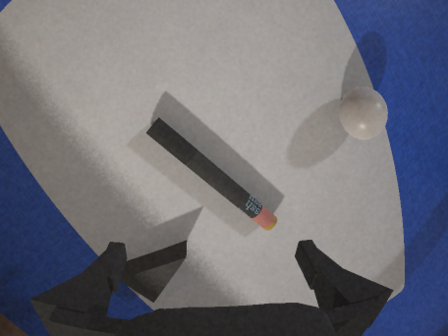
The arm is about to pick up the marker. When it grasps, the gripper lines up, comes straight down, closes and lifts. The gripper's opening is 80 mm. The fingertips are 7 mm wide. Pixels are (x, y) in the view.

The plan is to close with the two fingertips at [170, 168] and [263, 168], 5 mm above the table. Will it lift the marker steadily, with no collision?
Yes.
